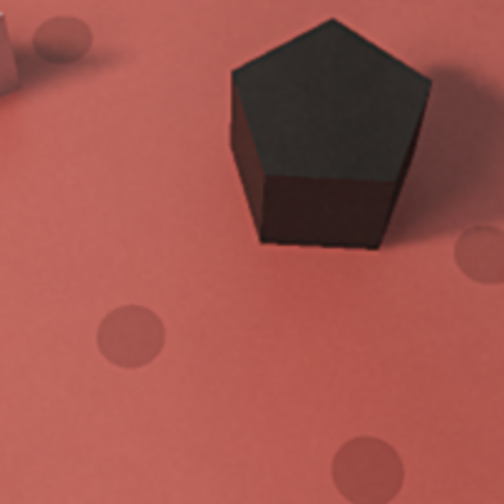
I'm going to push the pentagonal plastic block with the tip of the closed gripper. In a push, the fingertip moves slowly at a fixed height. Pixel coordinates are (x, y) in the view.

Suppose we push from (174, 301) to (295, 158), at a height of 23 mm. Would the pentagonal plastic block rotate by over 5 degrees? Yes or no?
No
